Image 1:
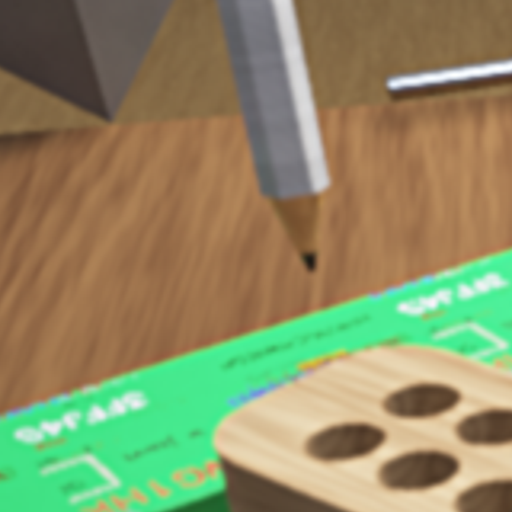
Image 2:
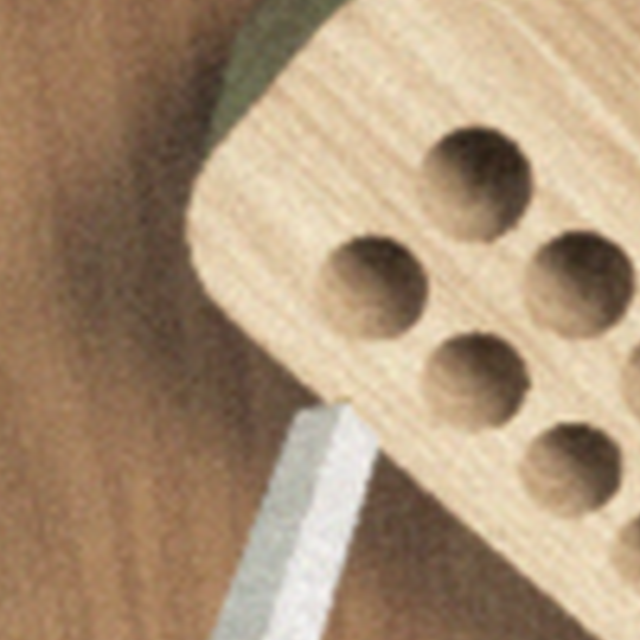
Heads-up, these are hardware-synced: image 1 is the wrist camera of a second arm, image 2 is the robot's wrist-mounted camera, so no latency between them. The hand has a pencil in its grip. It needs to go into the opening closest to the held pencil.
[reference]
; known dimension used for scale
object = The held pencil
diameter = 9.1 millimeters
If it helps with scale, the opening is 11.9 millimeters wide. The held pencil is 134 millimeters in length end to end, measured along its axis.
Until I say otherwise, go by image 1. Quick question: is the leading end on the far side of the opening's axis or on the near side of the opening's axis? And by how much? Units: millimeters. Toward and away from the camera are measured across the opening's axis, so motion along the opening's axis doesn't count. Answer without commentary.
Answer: 2.5 mm to the far side
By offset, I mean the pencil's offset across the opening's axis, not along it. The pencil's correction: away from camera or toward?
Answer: Toward the camera.
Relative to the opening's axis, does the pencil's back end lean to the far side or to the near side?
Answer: far side
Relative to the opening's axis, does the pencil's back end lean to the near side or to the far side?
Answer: far side
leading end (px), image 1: (312, 271)
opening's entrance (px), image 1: (344, 441)
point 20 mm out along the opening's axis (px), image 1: (319, 314)
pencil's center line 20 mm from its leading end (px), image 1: (280, 124)
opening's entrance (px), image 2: (372, 290)
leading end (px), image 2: (347, 400)
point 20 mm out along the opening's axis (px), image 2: (355, 394)
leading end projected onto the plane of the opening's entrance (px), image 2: (369, 267)
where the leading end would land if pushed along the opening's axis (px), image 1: (344, 433)
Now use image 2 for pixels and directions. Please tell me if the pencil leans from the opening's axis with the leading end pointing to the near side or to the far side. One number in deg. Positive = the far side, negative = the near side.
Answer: 8
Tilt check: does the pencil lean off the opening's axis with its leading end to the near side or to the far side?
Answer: far side
